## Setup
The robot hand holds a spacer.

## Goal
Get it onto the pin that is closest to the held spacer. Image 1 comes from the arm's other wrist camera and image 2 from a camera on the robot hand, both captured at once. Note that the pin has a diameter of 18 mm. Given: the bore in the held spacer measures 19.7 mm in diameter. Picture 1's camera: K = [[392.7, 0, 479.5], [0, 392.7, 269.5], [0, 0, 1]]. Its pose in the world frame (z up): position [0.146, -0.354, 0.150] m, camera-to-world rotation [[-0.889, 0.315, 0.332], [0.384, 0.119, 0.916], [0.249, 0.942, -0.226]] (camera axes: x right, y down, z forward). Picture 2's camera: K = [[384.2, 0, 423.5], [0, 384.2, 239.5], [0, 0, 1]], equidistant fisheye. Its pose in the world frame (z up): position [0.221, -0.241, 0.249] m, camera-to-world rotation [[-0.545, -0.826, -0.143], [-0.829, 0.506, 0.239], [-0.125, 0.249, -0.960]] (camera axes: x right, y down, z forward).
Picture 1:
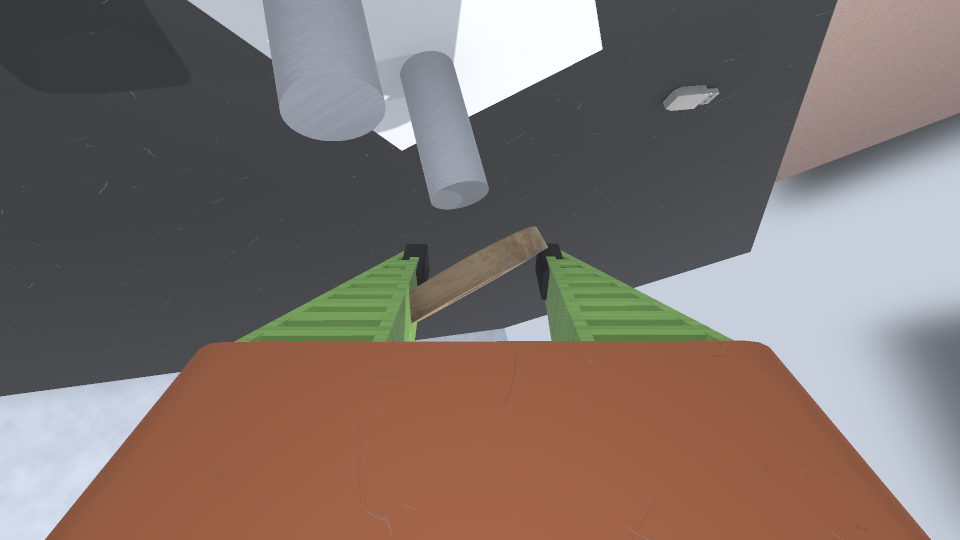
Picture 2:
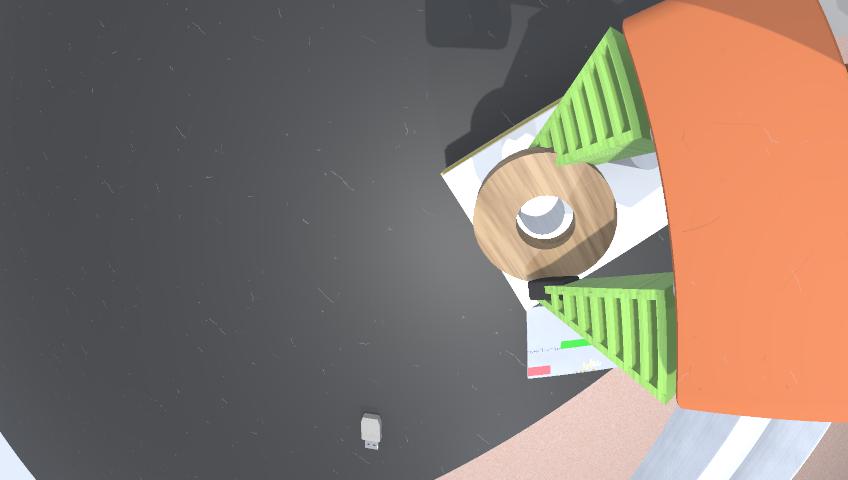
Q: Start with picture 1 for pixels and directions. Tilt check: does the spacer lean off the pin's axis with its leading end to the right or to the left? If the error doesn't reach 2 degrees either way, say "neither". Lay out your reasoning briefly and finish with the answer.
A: Leading end at (464, 267)
10 mm back along its center line: (481, 297)
If it were straight, that would be at (473, 300)
The difference has a component of 8.8 px to the right
At about 3.43 px/mm, that's 8.8 / 3.43 = 2.6 mm
Its back end leans asin(2.6 / 10) = 15° that way, so its leading end points to the left
So: left

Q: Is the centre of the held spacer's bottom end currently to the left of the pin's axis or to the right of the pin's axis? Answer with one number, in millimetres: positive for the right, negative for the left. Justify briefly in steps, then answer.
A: Leading end at (464, 267), pin at (460, 196)
Gap along the axis ≈ 21.2 mm
Pushed straight on, it lands at (448, 202)
Its miss has a component of 13.2 px to the left
Scale that way ≈ 3.29 px/mm
Offset = 13.2 / 3.29 = 4.0 mm
So: -4.0

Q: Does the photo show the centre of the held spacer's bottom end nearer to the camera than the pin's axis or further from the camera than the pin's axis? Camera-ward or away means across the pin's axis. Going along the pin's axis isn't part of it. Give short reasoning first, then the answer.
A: Picture 1: leading end at (464, 267), pin at (460, 196)
Picture 2: leading end at (544, 213), pin at (543, 212)
Let g be the gap along the axis, d the offset away from picture 1's camera, and s the offset to the right in picture 1
s ≈ -4.0 mm
In picture 1 it looks 20.4 mm out along the axis: 0.91 g + 0.41 d + 0.01 s = 20.4
In picture 2 it looks -0.1 mm across the axis (down is positive): 0.82 d + 0.57 s = -0.1
Solving: g = 21.3 mm, d = 2.7 mm
So: further

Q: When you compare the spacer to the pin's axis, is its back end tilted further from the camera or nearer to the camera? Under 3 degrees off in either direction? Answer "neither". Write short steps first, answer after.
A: Leading end at (464, 267)
10 mm back along its center line: (481, 297)
If it were straight, that would be at (473, 300)
The difference has a component of 0.9 px further from the camera
At about 0.55 px/mm, that's 0.9 / 0.55 = 1.6 mm
Its back end leans asin(1.6 / 10) = 9° that way, so its leading end points nearer to the camera
So: further

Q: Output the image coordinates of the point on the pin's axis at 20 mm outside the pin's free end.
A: (476, 258)

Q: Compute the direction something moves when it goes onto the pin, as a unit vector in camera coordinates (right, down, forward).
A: [-0.25, -0.94, 0.23]

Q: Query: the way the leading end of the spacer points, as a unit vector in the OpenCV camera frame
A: [-0.49, -0.87, 0.06]

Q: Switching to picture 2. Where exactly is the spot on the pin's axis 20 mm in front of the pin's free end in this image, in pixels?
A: (553, 223)

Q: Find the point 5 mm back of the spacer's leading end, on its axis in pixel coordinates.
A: (545, 220)

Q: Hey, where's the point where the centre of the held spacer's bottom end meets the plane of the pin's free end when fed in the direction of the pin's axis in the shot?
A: (535, 203)

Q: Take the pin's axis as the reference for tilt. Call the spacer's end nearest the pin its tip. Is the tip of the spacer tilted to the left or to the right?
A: The tip is tilted to the right.
